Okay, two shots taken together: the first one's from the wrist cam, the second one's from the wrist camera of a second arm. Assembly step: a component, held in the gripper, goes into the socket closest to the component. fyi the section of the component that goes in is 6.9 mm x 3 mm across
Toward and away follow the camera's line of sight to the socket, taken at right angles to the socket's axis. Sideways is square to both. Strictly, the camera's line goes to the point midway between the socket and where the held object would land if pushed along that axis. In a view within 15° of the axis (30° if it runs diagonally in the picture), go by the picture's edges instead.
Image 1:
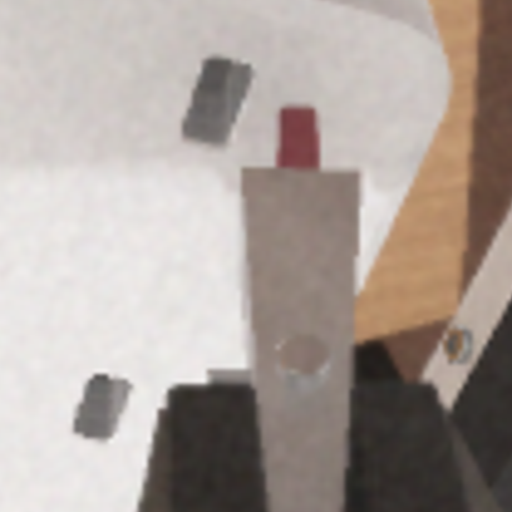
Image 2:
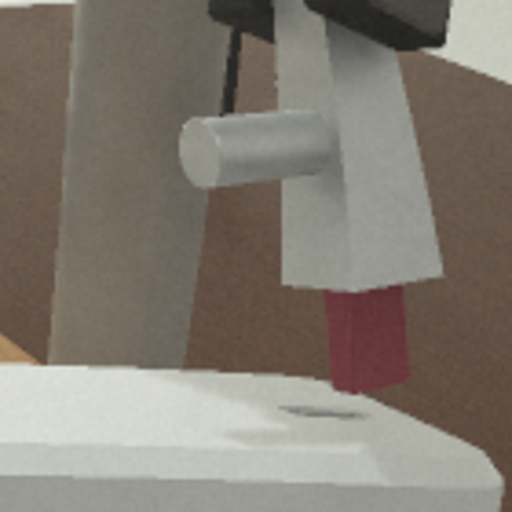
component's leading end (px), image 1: (296, 137)
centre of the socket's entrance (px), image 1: (217, 104)
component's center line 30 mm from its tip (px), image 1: (300, 455)
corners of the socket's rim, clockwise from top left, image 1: (208, 56), (257, 69), (225, 150), (177, 138)
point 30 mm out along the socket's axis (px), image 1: (236, 353)
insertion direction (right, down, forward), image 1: [0.02, -0.71, 0.70]
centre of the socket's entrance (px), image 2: (327, 412)
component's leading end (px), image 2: (371, 385)
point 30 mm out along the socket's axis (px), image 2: (349, 62)
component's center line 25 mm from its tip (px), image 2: (338, 75)
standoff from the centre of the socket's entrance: 0.3 cm
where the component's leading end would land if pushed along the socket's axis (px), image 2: (366, 427)
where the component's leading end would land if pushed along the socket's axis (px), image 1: (293, 113)

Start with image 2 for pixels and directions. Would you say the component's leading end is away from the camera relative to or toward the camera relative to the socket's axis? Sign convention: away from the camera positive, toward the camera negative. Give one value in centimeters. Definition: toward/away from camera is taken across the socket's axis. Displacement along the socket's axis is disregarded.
-0.5

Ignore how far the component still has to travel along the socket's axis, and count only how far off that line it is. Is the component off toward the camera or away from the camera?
toward the camera

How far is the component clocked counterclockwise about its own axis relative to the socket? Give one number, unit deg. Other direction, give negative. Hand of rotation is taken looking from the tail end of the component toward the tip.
18

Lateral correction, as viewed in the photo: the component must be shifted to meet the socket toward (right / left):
Left
